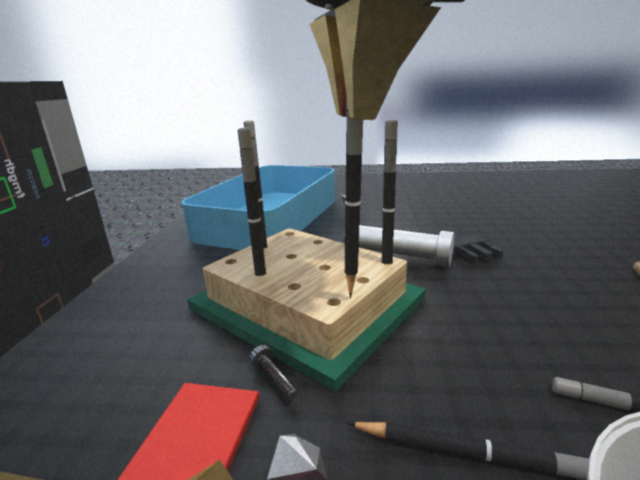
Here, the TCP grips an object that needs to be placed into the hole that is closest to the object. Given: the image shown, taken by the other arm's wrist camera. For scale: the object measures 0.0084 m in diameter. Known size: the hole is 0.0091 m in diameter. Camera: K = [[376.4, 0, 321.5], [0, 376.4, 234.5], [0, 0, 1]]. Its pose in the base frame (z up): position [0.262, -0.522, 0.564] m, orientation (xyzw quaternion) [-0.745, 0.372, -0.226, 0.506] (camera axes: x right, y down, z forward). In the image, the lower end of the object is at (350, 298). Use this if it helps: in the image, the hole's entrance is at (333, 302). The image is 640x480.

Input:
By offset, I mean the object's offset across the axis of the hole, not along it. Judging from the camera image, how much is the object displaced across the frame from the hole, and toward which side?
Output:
10.5 mm toward the right
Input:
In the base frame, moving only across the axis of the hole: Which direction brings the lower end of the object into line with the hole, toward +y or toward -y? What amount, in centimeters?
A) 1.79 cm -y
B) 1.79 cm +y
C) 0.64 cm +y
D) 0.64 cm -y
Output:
C
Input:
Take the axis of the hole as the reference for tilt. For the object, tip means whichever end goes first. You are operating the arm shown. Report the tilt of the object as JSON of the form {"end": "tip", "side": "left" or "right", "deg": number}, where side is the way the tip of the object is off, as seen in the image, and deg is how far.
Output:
{"end": "tip", "side": "left", "deg": 2}
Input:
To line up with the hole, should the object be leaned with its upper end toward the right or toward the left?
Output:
Its upper end should be leaned toward the left.
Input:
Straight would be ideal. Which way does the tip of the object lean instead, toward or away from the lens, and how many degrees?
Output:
Away from the lens, 5°
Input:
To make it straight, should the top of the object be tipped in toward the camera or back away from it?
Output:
It should be tipped 5 degrees back away from the camera.
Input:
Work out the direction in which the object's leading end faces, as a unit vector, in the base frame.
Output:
[0.06, 0.08, -1.00]
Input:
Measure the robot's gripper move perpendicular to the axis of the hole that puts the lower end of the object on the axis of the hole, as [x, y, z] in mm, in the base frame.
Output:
[-9.0, 6.4, 0.0]
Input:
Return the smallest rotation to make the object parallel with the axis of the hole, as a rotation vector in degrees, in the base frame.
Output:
[-4, 3, 0]
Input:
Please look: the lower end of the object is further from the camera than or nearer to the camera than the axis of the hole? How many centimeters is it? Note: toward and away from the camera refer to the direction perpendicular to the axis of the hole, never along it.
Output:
0.34 cm further
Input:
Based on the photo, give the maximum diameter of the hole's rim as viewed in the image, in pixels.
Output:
14
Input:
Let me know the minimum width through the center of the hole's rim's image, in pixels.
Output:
8
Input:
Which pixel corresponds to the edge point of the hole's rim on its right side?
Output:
(341, 302)
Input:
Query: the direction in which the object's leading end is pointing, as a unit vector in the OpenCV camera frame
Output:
[0.02, 0.88, 0.47]
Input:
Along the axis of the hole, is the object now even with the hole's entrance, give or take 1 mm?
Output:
yes
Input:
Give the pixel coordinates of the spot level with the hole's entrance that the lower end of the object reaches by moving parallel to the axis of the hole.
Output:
(350, 298)
